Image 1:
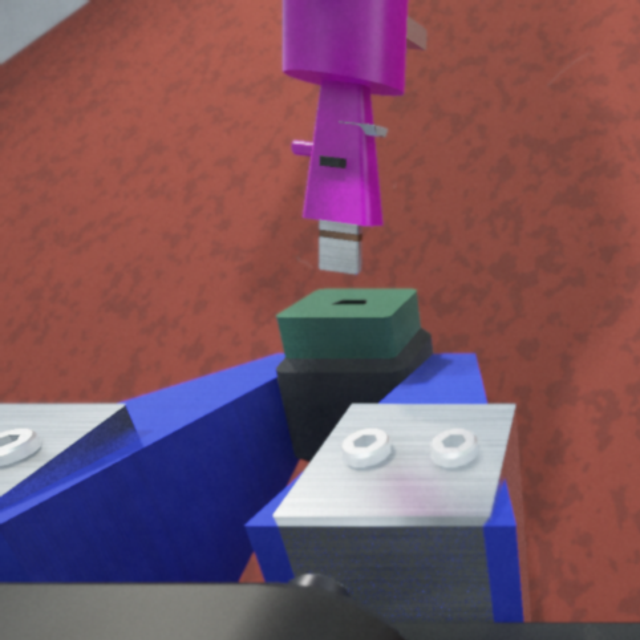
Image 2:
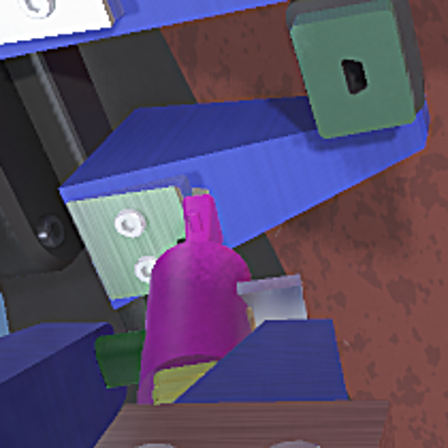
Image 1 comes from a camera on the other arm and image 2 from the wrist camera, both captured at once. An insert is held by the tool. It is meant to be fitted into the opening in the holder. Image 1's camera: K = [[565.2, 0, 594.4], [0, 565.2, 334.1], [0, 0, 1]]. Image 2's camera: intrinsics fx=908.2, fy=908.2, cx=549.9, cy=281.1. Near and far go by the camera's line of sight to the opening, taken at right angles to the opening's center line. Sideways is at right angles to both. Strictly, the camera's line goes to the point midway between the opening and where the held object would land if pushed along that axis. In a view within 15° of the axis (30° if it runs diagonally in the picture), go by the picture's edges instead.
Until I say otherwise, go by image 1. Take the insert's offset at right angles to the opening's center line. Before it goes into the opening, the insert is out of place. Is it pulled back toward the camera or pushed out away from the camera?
Pulled back
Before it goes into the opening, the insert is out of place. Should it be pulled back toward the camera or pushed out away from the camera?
Pushed out
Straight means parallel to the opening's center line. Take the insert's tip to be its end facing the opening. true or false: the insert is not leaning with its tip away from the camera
true
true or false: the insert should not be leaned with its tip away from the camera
false
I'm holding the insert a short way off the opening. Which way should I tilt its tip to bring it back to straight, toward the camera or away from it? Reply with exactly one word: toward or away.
away
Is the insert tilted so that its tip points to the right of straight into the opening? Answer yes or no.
no
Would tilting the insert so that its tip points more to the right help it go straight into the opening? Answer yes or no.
yes
